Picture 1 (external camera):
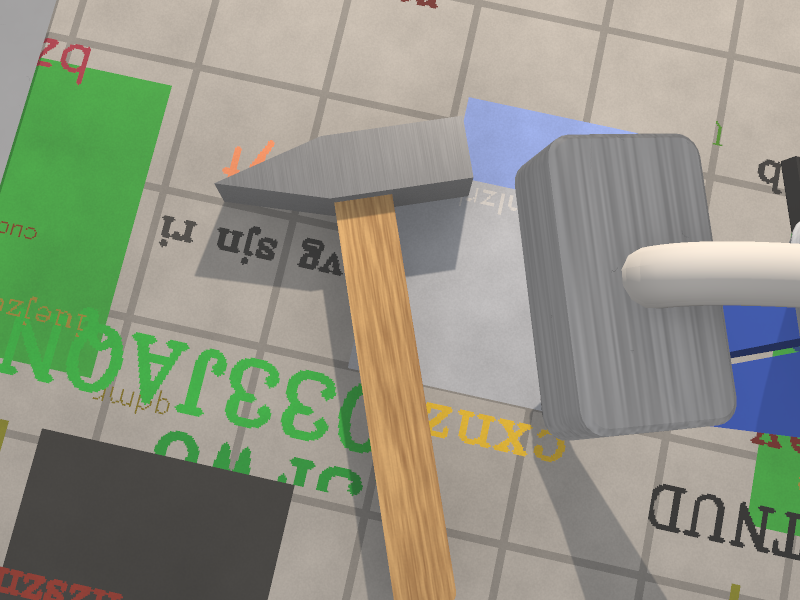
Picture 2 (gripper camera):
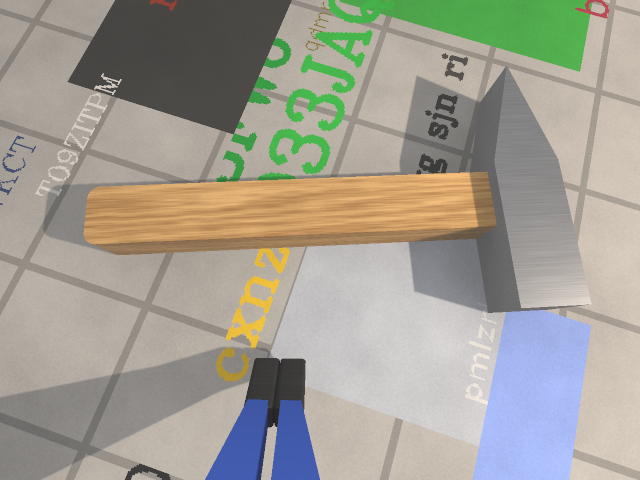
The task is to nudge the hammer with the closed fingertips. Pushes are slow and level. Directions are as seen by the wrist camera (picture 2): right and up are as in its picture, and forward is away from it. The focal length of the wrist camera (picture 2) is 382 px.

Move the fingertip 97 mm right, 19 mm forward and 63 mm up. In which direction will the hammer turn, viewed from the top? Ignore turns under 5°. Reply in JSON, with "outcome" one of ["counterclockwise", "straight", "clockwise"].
{"outcome": "straight"}
